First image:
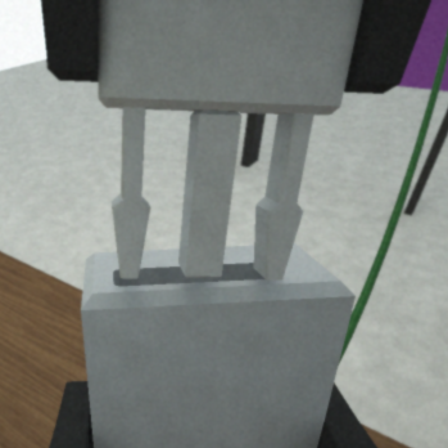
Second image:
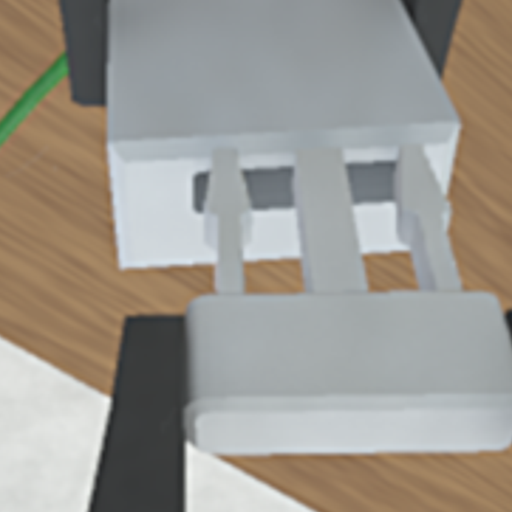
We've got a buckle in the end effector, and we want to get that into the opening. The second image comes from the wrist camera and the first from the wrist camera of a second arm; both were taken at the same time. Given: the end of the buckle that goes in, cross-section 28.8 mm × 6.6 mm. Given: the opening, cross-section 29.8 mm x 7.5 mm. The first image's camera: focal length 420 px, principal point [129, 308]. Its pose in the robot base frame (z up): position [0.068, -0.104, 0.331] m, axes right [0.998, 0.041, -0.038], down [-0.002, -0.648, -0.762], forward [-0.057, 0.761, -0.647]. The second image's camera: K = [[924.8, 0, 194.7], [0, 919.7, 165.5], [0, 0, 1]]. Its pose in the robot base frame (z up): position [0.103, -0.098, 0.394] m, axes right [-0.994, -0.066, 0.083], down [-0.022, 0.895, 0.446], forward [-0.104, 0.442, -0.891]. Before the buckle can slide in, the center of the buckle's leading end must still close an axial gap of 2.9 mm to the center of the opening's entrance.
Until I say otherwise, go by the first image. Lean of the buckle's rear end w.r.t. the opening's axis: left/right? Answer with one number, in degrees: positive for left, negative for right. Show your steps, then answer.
Leading end at [198, 272]
30 mm back along its center line: [220, 60]
If it were straight, that would be at [210, 58]
The difference has a component of 11.0 px right
At about 7.71 px/mm, that's 11.0 / 7.71 = 1.4 mm
Its rear end leans asin(1.4 / 30) = 3° that way, so its leading end points left
Answer: -3
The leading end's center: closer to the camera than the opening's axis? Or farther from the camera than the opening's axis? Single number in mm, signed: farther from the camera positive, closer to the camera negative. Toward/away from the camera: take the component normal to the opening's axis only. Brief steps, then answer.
The first image: leading end at [198, 272], opening at [196, 273]
The second image: leading end at [316, 164], opening at [303, 187]
Let g be the gap along the axis, d the offset away from the first image's camera, and s the offset to the right in the first image
s ≈ 0.4 mm
In the first image it looks 0.2 mm out along the axis: 0.92 g + 0.4 d = 0.2
In the second image it looks 2.2 mm across the axis (right is positive): -0.44 d - 0.9 s = 2.2
Solving: g = 2.7 mm, d = -5.8 mm
Answer: -5.8
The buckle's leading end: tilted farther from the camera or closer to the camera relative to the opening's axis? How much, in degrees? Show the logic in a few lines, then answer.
If it were straight, the buckle would be seen about 67° from end-on
It's seen about 72° from end-on
Its rear end leans 72 - 67 = 5° farther from the camera, so its leading end points closer to the camera
Answer: closer, 5°
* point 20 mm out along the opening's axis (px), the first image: [201, 156]
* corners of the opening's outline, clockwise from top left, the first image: [112, 269], [270, 261], [285, 278], [113, 286]
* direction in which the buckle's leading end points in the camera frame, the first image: [-0.03, 0.91, 0.40]
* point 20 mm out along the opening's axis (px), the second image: [331, 297]
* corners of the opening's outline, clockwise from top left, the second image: [191, 171], [418, 158], [411, 201], [192, 214]
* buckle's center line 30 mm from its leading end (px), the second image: [345, 362]
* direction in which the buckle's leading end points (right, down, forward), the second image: [0.00, -0.68, 0.73]
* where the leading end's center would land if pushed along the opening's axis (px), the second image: [312, 151]
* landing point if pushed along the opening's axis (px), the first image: [197, 288]
